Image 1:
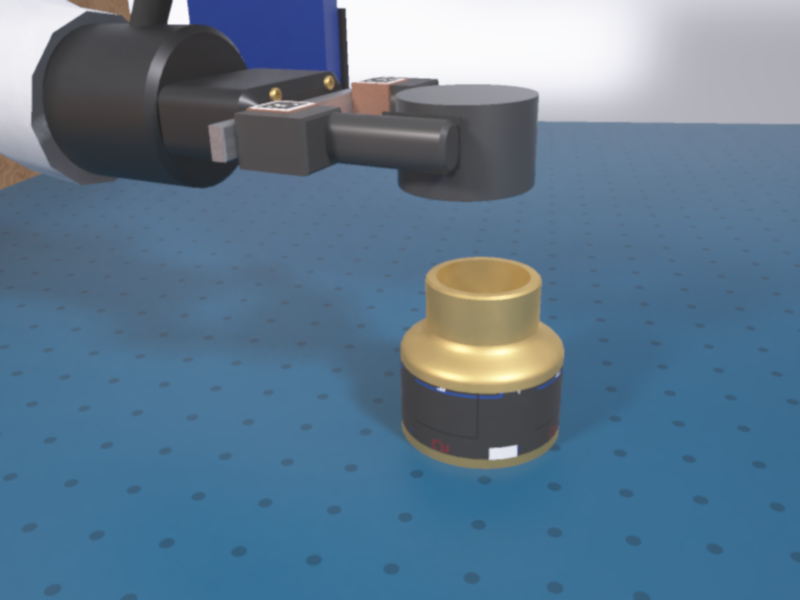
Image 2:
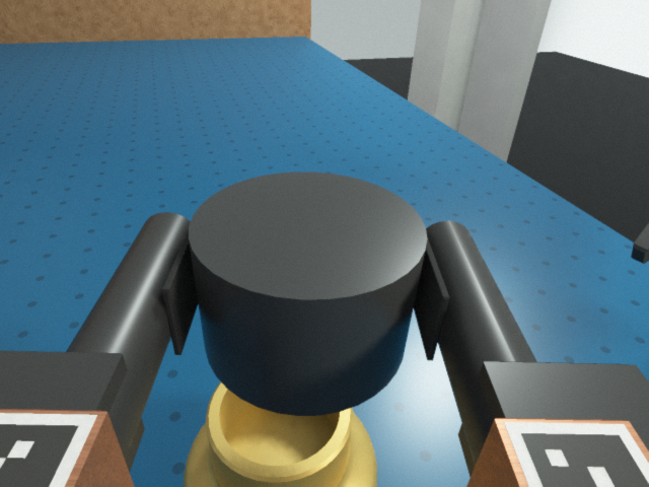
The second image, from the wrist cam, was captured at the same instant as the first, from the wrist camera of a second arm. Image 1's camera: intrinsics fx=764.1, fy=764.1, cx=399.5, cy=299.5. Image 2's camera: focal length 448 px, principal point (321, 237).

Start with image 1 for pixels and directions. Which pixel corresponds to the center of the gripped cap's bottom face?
(465, 183)

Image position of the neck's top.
(483, 275)

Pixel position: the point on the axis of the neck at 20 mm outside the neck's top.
(484, 223)

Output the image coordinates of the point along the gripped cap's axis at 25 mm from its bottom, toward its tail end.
(466, 108)

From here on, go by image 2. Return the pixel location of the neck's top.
(280, 407)

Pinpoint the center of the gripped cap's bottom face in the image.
(305, 329)

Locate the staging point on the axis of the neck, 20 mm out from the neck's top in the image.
(278, 359)

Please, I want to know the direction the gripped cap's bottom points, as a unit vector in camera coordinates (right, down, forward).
[-0.04, 0.83, 0.55]

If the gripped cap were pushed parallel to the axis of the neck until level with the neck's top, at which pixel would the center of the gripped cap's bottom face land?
(304, 421)

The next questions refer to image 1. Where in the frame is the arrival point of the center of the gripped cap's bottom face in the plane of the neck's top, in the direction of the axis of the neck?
(464, 280)

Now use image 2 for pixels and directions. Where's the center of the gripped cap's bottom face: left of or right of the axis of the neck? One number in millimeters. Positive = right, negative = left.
+7

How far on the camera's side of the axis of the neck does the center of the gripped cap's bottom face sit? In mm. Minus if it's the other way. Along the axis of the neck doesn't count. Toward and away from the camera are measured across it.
+5
